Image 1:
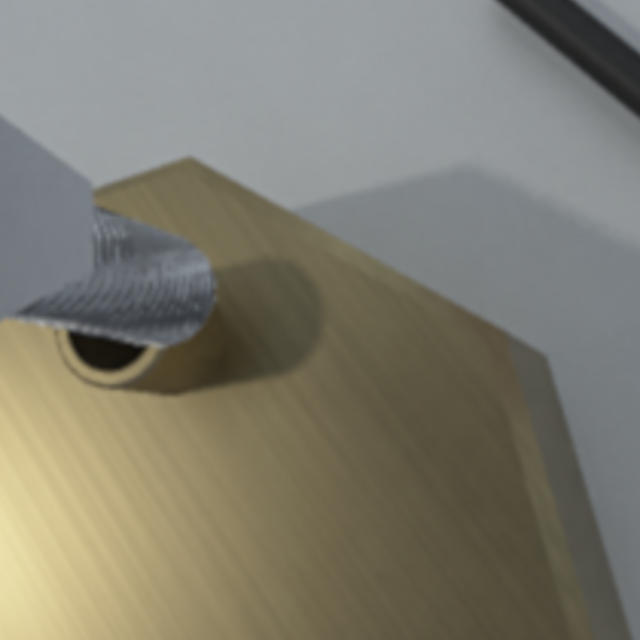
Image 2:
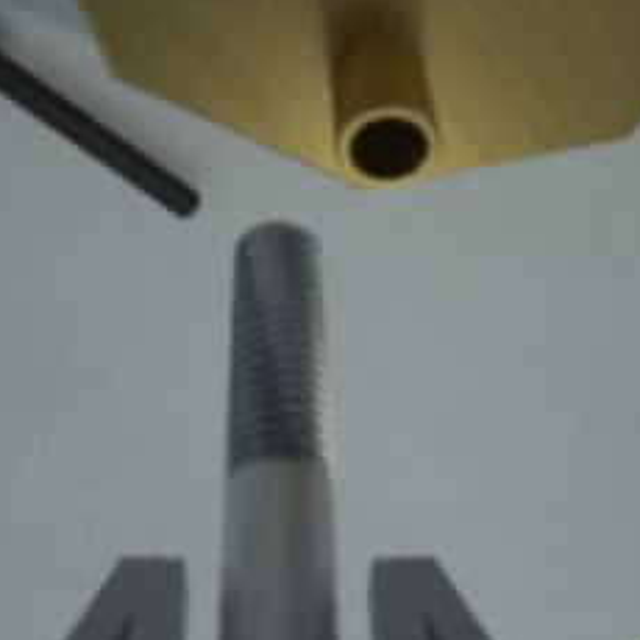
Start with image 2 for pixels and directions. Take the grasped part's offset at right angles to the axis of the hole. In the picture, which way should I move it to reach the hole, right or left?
right
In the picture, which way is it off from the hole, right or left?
left
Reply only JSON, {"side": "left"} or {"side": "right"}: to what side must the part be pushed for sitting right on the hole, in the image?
{"side": "right"}
